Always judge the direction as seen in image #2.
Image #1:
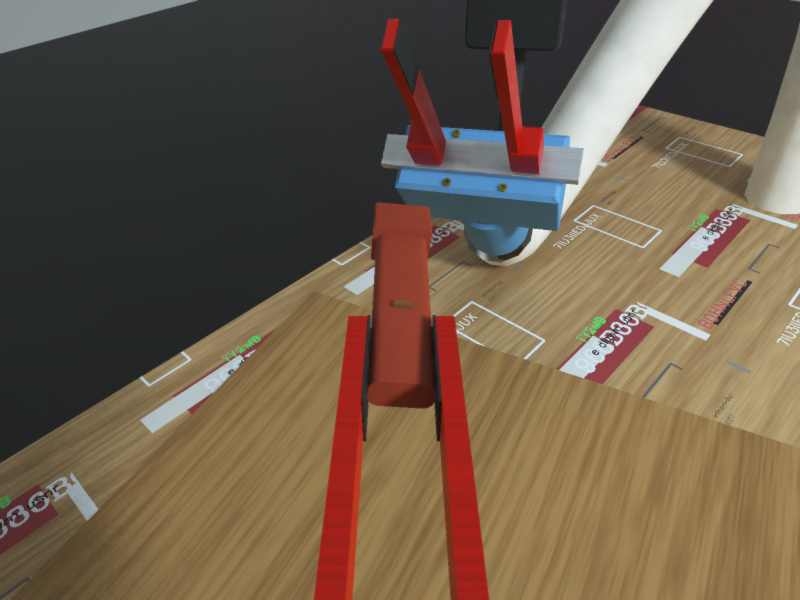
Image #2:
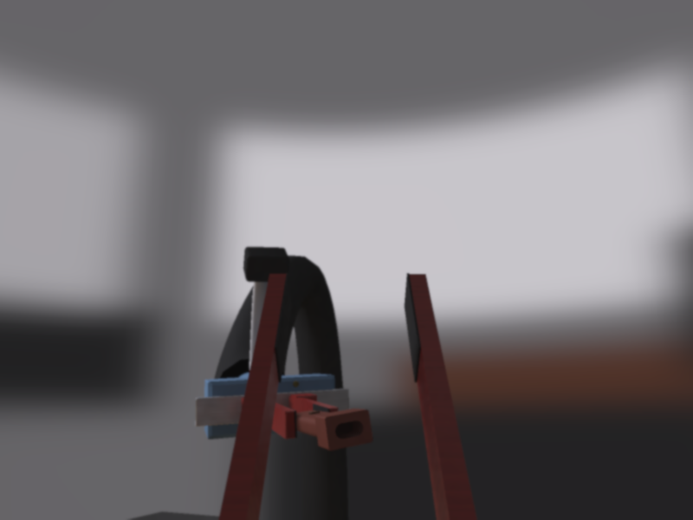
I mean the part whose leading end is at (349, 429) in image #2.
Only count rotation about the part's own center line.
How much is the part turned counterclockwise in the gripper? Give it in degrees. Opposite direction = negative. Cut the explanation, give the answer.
5
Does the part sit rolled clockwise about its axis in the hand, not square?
No
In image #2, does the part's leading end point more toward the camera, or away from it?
Toward
